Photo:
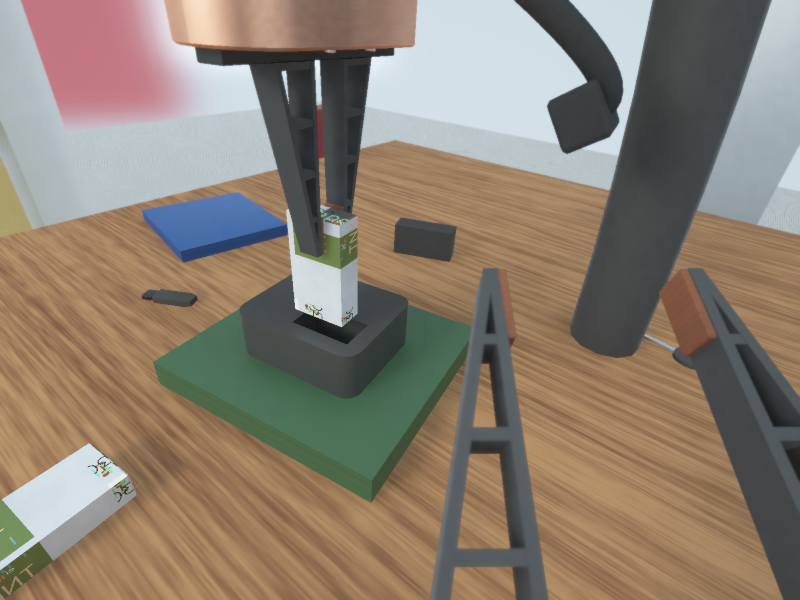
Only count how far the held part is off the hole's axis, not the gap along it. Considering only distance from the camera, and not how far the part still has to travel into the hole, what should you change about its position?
Move it closer to the camera
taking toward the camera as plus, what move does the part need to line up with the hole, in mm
+2 mm
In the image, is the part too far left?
Yes
